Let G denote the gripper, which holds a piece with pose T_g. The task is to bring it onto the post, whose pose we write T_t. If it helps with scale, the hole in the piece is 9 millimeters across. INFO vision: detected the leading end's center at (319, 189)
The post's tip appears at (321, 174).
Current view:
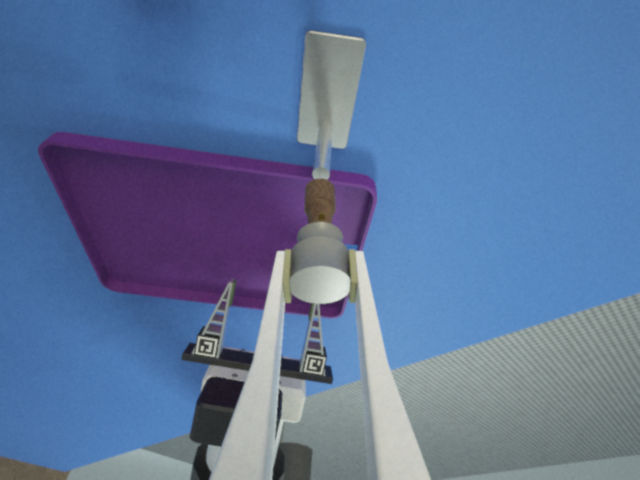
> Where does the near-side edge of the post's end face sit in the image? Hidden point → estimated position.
(321, 167)
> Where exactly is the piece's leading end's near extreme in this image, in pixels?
(321, 177)
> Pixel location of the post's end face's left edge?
(312, 173)
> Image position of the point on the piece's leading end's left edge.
(305, 188)
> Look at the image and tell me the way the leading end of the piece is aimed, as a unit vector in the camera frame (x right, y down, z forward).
[0.00, -0.73, 0.68]
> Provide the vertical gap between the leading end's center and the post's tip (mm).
12.1 mm
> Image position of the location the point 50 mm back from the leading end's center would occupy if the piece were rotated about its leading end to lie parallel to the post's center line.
(311, 267)
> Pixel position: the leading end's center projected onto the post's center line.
(319, 188)
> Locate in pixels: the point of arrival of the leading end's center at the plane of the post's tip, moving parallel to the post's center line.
(321, 175)
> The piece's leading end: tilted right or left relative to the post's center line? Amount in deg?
Left, 4°
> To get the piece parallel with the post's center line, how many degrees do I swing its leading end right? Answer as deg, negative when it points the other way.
4
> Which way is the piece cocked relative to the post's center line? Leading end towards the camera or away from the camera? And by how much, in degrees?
Towards, 2°
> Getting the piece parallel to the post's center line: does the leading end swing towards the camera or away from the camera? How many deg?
Away, 2°
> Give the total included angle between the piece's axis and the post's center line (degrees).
4°
